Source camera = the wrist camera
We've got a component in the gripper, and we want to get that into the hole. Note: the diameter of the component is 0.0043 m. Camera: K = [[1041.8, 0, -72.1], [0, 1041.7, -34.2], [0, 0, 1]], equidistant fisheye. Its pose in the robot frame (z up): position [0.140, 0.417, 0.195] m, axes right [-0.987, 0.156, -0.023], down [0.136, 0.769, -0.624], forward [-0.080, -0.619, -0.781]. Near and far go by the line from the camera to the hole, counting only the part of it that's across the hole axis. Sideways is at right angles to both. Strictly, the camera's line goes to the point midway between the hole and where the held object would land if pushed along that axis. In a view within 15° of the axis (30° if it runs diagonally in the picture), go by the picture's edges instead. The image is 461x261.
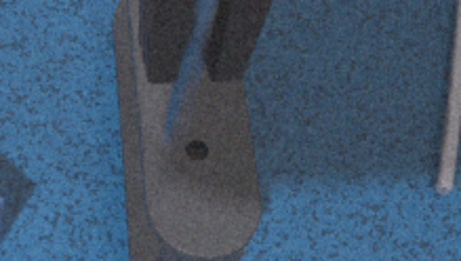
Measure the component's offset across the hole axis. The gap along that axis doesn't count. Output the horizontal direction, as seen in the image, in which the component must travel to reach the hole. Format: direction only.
right
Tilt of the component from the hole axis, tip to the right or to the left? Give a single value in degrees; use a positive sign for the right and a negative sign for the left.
2.3
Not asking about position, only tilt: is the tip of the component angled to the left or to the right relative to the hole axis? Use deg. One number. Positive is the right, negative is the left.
2.3
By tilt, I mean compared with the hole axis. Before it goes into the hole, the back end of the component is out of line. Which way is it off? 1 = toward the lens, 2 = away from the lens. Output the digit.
1
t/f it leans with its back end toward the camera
true
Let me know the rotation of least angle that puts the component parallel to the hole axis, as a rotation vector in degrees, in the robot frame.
[6, -7, 0]
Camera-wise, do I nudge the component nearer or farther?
farther
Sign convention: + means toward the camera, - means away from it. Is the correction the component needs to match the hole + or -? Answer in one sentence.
The correction is -.
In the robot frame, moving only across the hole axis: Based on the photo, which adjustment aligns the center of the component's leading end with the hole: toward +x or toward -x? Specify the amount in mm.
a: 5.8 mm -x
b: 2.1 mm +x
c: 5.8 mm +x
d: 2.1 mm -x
a
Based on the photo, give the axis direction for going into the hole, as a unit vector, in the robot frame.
[0.00, 0.00, -1.00]
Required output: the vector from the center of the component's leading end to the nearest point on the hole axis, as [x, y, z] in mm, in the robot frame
[-5.8, 0.2, 0.0]
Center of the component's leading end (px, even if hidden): (172,141)
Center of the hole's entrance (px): (197,150)
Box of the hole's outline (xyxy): [185, 139, 208, 160]
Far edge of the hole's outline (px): (200,140)
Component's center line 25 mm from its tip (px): (185,85)
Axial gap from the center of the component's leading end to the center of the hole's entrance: 4.9 mm
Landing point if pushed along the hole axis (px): (168,154)
